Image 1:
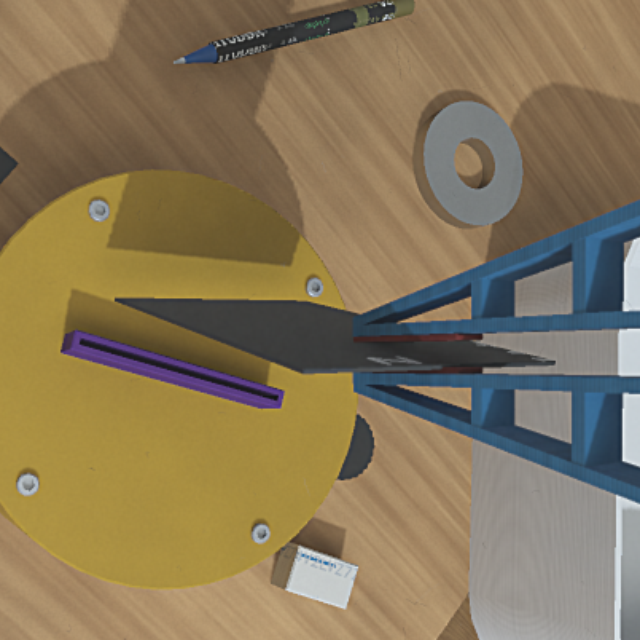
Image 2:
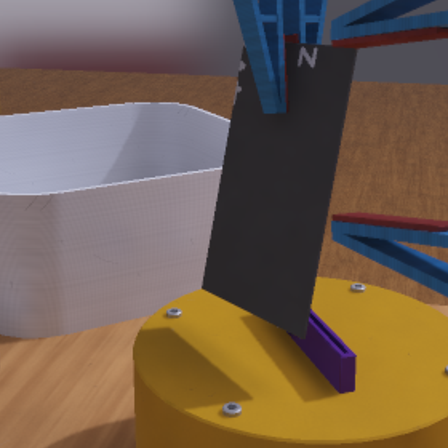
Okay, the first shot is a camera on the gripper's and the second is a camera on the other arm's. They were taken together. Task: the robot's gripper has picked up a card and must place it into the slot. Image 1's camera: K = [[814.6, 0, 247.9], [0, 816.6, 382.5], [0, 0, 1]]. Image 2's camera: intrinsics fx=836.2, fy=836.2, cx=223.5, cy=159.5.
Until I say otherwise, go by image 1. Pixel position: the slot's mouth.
x=184, y=371
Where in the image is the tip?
x=215, y=300
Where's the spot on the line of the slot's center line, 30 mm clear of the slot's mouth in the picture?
x=231, y=364
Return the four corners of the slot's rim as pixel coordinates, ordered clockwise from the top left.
x=83, y=338, x=276, y=394, x=275, y=400, x=81, y=345
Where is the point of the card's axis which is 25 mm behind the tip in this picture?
x=262, y=314
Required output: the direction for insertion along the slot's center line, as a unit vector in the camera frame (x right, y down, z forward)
[-0.42, 0.03, 0.91]
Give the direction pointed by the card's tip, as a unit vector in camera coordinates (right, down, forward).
[-0.47, -0.21, 0.86]
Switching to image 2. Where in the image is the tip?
x=249, y=312
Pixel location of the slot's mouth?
x=309, y=313
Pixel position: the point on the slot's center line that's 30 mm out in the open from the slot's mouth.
x=311, y=225
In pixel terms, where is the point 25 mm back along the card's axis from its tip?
x=262, y=235
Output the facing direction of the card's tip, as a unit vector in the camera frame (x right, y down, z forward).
[-0.17, 0.98, 0.06]
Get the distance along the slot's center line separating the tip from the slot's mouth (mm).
2.0
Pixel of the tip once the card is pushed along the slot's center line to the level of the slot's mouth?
x=248, y=317
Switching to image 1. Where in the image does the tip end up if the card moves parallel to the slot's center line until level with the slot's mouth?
x=212, y=301
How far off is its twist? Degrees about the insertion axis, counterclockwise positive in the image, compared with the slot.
+16
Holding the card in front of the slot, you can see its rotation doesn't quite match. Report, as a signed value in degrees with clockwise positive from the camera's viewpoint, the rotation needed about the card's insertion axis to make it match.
+16 degrees
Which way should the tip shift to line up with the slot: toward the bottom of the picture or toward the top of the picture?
Down
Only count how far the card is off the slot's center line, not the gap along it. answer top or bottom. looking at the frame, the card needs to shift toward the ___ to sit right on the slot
bottom
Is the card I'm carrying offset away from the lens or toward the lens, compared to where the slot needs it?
It's offset away from the lens.
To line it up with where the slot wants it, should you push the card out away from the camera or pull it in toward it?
Pull in
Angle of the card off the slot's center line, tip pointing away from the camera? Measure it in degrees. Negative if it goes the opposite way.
-1
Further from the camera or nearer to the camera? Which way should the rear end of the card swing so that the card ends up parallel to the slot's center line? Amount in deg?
1 degree nearer
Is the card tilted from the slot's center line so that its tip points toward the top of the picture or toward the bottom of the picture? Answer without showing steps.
Up
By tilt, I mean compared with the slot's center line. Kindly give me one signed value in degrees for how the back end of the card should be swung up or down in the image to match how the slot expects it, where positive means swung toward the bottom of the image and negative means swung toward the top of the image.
-15°
